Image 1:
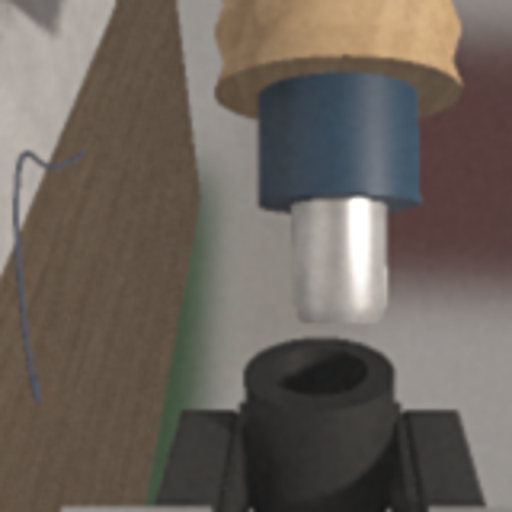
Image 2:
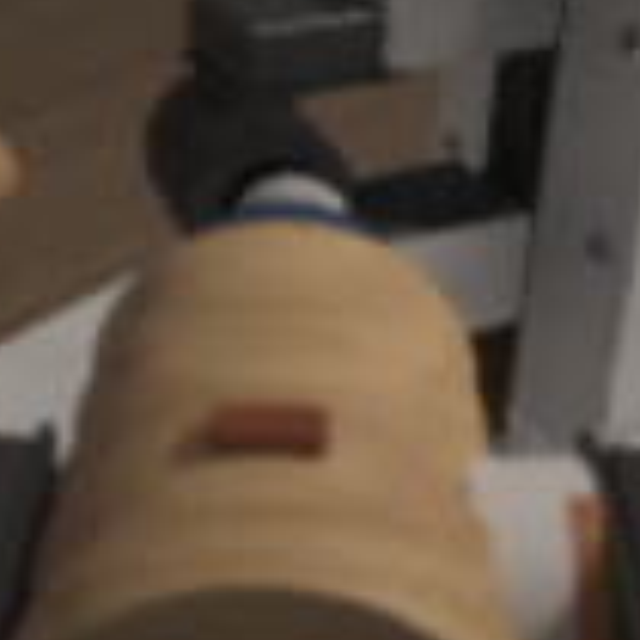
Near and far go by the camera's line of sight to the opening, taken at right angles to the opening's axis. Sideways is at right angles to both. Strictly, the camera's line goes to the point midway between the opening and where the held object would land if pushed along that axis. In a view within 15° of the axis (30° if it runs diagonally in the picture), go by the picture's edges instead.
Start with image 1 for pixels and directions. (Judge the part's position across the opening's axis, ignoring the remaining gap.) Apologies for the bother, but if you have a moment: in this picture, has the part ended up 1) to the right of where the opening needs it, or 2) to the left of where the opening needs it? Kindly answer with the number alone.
1
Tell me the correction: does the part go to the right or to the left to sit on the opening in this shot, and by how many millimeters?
To the left, 3.2 millimeters
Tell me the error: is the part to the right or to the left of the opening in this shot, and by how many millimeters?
To the right, 3.2 millimeters
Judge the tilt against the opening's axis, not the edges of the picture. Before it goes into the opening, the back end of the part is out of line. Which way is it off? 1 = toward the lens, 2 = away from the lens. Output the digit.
2
